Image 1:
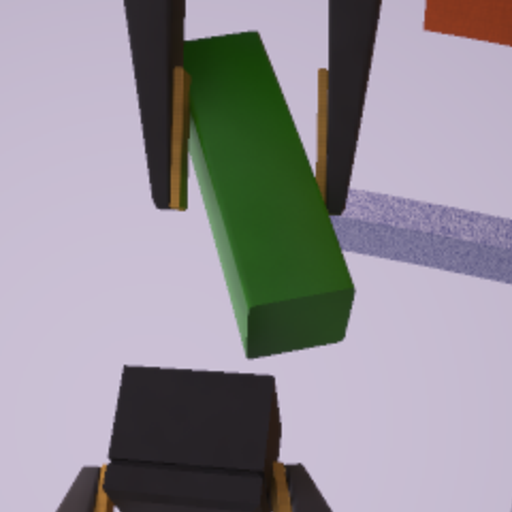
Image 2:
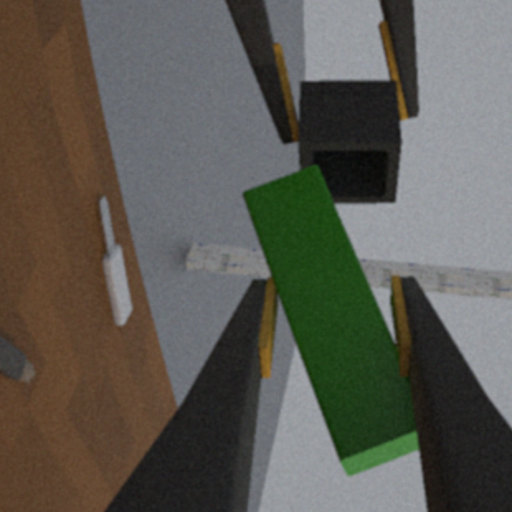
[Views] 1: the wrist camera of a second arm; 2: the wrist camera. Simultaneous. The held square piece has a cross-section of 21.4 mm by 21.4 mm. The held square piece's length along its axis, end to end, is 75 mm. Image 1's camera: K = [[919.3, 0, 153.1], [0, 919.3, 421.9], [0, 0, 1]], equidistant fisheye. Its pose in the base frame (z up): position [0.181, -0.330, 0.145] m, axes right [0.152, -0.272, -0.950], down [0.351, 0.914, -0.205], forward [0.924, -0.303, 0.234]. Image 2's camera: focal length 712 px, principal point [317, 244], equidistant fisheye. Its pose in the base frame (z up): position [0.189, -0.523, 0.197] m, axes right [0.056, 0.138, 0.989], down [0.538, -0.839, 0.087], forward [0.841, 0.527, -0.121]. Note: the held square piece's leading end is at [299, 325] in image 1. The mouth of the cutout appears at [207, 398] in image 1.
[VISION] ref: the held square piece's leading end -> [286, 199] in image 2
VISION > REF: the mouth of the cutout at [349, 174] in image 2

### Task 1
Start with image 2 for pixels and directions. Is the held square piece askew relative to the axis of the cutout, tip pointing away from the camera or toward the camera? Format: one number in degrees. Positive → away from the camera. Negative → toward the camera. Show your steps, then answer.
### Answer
If it were straight, the held square piece would be seen about 54° from end-on
It's seen about 56° from end-on
Its back end leans 56 - 54 = 2° away from the camera, so its tip points toward the camera
=> -2
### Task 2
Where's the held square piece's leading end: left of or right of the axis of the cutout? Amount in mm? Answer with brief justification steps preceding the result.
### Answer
Tip at [286, 199], cutout at [349, 174]
Gap along the axis ≈ 14.3 mm
Pushed straight in, it lands at [287, 159]
Its miss has a component of 61.8 px left
Scale that way ≈ 3.44 px/mm
Offset = 61.8 / 3.44 = 18.0 mm
=> Left, 18.0 mm
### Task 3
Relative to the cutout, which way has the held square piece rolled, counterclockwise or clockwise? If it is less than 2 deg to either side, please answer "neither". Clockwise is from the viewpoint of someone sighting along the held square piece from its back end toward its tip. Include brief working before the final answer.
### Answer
Across its tip, its midline runs from [249, 213] to [322, 185]
Matched to the cutout, that would run from [249, 210] to [322, 188]
So it's rolled about 7° counterclockwise
=> Counterclockwise
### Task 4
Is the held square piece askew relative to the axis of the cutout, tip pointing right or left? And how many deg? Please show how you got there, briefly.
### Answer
Tip at [286, 199]
50 mm back along its center line: [349, 359]
If it were straight, that would be at [279, 368]
The difference has a component of 70.3 px right
At about 4.14 px/mm, that's 70.3 / 4.14 = 17.0 mm
Its back end leans asin(17.0 / 50) = 20° that way, so its tip points left
=> Left, 20 deg
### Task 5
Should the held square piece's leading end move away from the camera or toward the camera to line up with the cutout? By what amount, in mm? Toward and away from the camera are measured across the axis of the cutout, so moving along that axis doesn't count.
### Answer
Away, 6.9 mm
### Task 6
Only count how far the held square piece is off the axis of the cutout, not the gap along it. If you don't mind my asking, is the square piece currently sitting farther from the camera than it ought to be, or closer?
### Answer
closer
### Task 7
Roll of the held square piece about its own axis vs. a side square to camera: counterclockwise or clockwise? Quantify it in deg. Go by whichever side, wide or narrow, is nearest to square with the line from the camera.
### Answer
Clockwise, 2 deg
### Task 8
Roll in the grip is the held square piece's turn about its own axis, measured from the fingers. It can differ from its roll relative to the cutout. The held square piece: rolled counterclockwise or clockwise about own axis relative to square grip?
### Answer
Counterclockwise
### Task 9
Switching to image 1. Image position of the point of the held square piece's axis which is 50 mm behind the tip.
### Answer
[240, 141]
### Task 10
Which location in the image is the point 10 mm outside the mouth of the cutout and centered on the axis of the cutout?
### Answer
[213, 354]
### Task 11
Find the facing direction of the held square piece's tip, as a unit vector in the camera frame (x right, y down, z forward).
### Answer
[0.18, 0.89, -0.41]
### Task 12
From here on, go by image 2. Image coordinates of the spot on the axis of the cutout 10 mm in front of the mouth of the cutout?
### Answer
[350, 202]
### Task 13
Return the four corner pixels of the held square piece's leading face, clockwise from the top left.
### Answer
[241, 192], [317, 163], [327, 205], [257, 232]
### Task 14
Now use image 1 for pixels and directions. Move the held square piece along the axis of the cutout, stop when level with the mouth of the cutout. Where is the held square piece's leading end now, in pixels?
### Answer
[292, 391]
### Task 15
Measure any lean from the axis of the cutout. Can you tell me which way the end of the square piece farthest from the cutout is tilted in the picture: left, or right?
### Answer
Left
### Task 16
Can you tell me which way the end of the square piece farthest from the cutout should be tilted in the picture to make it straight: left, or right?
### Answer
Right
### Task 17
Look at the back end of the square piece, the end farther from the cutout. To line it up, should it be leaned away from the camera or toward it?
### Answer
Toward it
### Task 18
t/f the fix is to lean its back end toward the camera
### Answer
true
